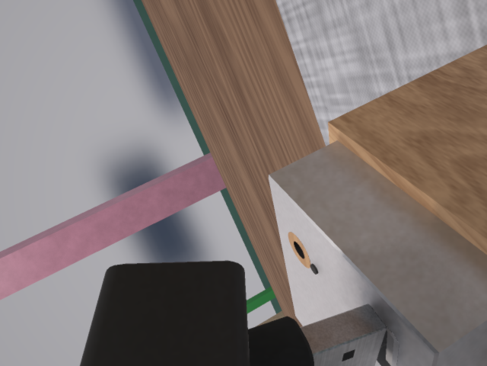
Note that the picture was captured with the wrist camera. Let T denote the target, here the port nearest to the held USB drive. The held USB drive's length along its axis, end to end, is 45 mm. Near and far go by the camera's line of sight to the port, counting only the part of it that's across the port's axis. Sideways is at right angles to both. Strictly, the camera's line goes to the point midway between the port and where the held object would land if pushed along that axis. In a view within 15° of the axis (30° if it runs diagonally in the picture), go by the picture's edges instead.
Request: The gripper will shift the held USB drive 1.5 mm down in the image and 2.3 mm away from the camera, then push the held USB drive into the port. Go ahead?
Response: No. Tilt the held USB drive's tail end 10 deg down in the image and 9 deg away from the camera, pivoting on its tip. Then make that move, and push it straight in.

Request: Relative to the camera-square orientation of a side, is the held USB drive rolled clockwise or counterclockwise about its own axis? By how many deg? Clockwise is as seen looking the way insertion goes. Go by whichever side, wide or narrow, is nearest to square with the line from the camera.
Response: counterclockwise, 27 deg
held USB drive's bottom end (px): (371, 339)
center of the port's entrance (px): (381, 346)
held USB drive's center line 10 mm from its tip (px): (310, 362)
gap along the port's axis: 1.5 mm
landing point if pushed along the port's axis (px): (379, 334)
